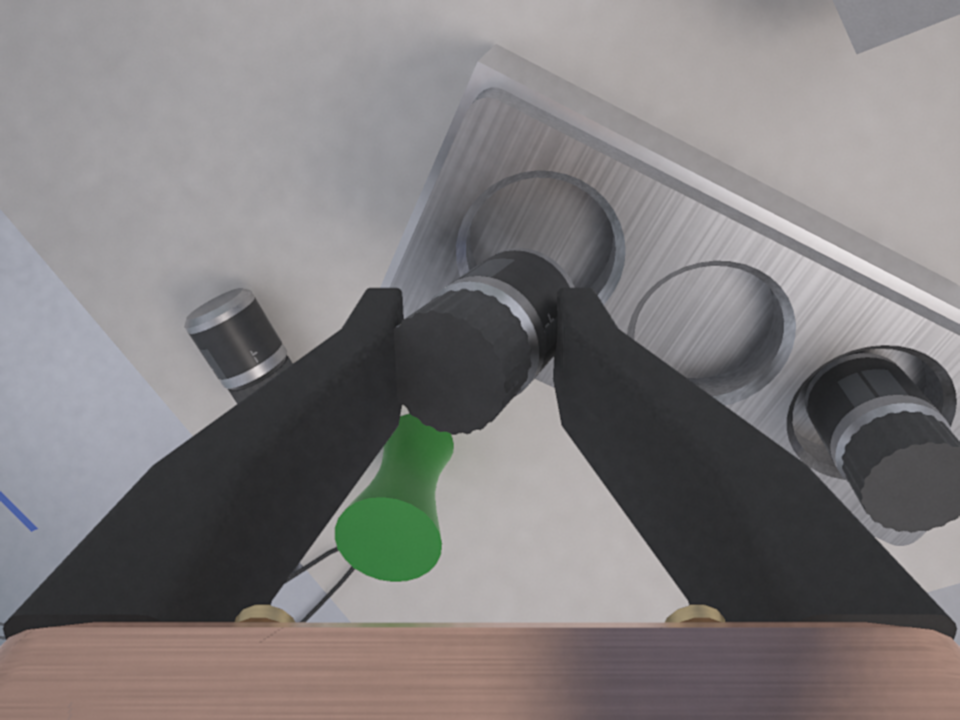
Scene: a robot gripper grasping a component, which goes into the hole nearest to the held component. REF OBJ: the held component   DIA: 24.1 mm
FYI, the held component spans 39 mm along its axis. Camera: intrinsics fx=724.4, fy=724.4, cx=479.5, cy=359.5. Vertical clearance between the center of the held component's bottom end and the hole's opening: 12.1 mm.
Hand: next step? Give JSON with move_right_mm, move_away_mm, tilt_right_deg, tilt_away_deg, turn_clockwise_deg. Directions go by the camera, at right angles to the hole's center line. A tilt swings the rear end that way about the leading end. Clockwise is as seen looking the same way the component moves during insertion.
{"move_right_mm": 1.7, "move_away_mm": -6.0, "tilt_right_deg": 19, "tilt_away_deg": 1, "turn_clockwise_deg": 0}
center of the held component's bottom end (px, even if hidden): (527, 300)
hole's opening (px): (539, 255)
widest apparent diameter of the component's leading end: 94 px
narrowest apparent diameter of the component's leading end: 82 px
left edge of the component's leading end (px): (484, 290)
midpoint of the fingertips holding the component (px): (480, 337)
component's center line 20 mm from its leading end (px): (489, 333)
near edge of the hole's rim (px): (547, 180)
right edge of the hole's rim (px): (615, 262)
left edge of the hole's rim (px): (464, 248)
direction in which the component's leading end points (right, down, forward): [0.41, -0.39, 0.83]
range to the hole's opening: 16.5 cm
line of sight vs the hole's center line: 19.5°
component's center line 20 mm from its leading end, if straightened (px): (522, 341)
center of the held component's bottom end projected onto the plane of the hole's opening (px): (529, 279)
